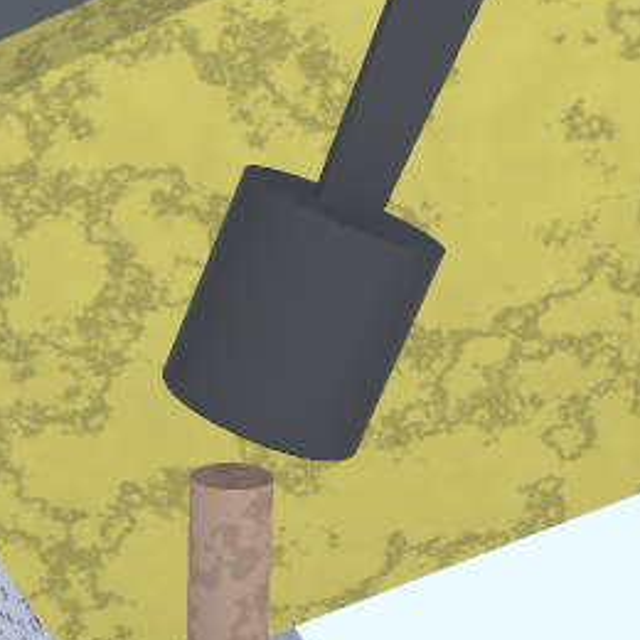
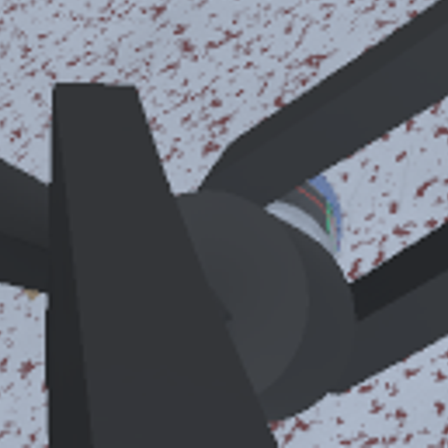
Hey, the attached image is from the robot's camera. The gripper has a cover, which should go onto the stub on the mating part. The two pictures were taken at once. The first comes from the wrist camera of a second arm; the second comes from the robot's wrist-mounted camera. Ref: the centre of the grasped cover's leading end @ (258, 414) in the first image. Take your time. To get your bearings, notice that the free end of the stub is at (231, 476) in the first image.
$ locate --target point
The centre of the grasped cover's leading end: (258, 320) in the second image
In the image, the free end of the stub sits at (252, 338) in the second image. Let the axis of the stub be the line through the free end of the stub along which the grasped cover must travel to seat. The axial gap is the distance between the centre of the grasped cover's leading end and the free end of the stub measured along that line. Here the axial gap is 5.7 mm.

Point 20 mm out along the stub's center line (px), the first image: (239, 220)
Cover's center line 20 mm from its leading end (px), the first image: (362, 167)
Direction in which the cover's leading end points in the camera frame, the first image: [-0.37, 0.89, 0.27]
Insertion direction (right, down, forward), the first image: [-0.03, 0.96, 0.29]
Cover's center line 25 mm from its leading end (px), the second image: (173, 286)
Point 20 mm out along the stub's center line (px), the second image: (238, 398)
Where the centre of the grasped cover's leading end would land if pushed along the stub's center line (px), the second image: (262, 305)
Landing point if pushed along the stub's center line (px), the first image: (255, 486)
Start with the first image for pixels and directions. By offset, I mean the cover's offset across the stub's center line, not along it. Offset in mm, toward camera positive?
2.2 mm
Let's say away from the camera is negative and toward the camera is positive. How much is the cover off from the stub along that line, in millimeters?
+2.2 mm
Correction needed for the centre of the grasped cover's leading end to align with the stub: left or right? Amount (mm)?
1.9 mm left
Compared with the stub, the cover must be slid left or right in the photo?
Left
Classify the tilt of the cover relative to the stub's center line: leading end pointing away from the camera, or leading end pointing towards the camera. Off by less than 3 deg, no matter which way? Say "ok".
ok
